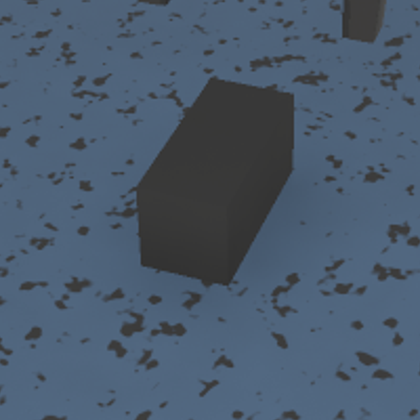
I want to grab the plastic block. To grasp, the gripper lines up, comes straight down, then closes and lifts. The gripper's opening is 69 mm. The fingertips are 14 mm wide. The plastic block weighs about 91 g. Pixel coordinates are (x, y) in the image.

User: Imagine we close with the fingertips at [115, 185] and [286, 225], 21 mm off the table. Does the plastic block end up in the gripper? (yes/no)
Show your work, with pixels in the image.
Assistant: Way in: clear.
The fingers overlap it by 17 mm from their tips.
Width at the pads: 35 mm
Once gripped, the pads press on it head-on.
Weight: about 91 g
Center of mass: [219, 177], 20 mm horizontally from the middle of where it's gripped
The pads can hold that.
Answer: yes
